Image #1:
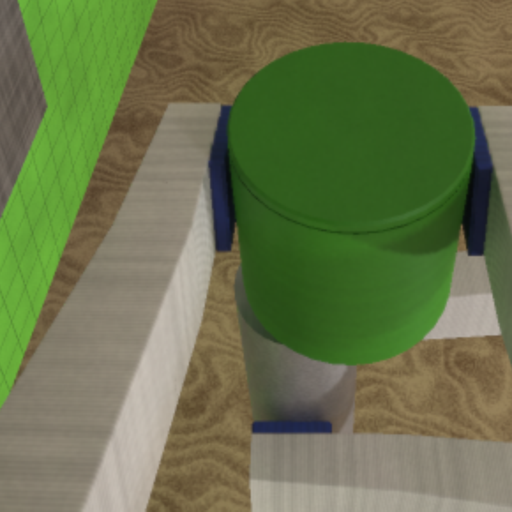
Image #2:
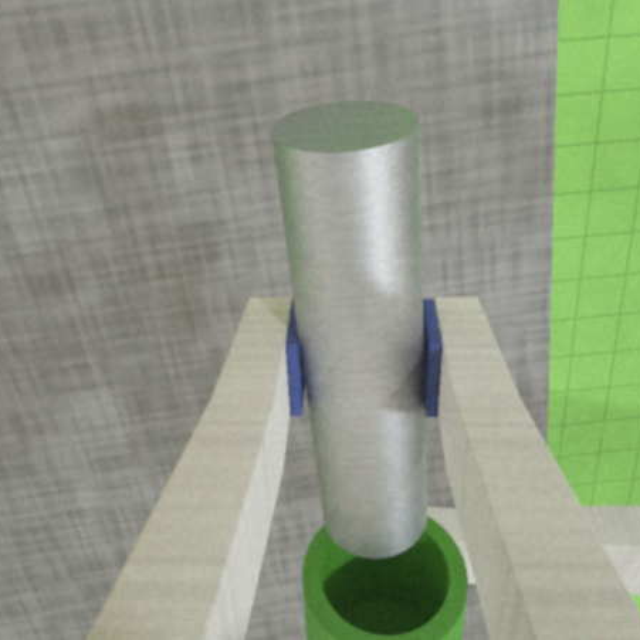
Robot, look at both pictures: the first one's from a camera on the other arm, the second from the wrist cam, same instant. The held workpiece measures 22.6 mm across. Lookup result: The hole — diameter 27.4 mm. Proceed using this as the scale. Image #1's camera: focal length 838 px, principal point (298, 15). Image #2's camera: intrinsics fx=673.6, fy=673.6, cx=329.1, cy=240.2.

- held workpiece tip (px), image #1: (297, 284)
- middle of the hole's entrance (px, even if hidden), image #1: (346, 265)
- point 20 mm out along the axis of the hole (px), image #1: (344, 328)
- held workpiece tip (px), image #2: (375, 511)
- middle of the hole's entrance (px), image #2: (384, 571)
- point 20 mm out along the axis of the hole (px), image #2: (386, 508)
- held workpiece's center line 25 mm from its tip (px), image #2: (368, 427)
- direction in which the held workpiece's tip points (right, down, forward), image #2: [0.09, 0.87, 0.49]
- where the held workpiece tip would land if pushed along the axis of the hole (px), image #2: (374, 536)
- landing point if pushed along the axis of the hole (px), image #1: (296, 256)
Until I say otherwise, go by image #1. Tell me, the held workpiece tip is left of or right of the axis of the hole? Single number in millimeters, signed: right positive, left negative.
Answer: -8
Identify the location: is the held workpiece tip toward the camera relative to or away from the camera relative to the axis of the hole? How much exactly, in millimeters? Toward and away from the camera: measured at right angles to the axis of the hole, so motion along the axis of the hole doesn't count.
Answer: 2 mm away
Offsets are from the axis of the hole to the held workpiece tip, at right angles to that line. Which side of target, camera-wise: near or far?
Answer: Far.
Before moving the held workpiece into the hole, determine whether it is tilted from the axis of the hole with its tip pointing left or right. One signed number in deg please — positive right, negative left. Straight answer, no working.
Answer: 0
